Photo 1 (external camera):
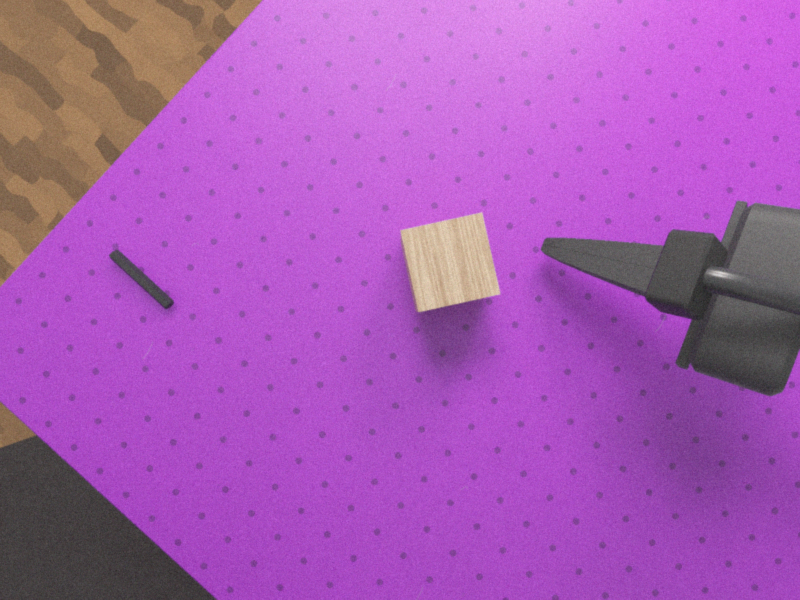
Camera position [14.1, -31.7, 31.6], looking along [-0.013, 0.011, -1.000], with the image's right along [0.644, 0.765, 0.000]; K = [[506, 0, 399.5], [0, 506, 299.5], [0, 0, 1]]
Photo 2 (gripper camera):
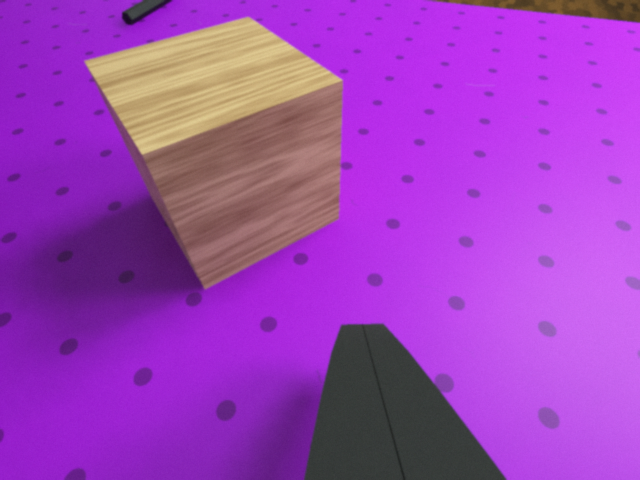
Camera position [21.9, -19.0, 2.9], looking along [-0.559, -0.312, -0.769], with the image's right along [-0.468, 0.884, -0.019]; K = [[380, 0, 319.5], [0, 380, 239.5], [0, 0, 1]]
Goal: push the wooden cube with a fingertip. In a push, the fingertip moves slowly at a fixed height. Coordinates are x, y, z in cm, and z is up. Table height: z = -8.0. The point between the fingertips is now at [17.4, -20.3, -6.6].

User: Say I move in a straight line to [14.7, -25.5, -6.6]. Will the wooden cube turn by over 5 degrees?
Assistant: No.

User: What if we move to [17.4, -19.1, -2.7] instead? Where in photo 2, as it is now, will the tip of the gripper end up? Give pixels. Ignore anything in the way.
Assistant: [439, 267]

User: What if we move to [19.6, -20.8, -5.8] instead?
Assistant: [305, 390]
